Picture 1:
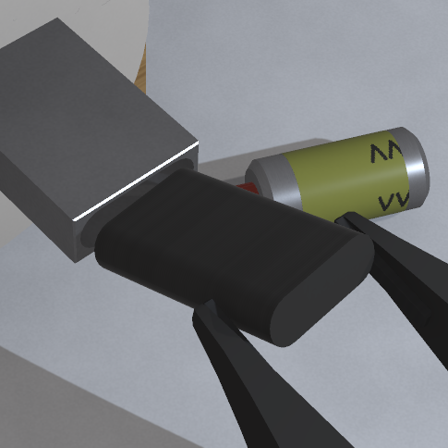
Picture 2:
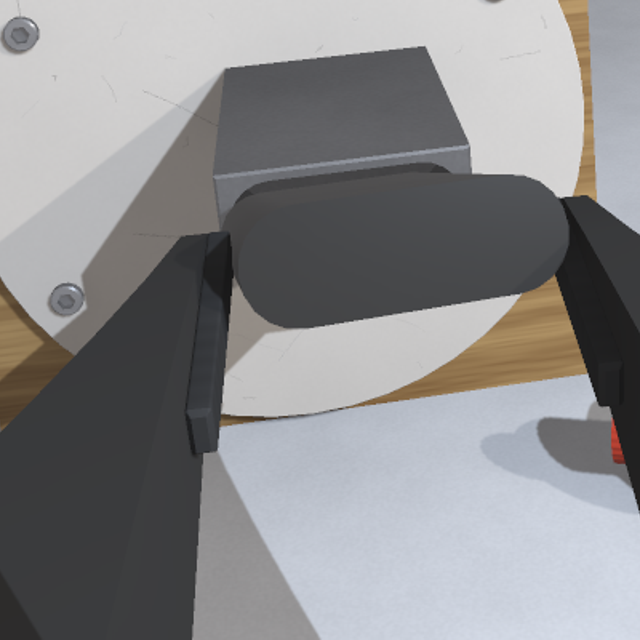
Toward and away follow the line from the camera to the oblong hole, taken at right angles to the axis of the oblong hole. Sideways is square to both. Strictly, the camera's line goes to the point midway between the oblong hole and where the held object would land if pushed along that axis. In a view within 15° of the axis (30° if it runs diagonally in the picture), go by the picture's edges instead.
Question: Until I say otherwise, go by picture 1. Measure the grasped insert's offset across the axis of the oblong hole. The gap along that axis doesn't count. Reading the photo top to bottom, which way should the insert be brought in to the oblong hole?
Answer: Toward the top
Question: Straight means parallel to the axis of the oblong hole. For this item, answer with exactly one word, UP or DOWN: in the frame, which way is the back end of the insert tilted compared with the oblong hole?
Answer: UP
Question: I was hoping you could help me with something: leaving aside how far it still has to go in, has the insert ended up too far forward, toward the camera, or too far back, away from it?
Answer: forward
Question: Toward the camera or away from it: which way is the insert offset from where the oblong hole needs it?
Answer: Toward
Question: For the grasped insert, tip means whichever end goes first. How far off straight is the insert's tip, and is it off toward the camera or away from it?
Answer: 16°, away from the camera
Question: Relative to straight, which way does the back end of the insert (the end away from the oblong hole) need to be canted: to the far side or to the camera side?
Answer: Far side
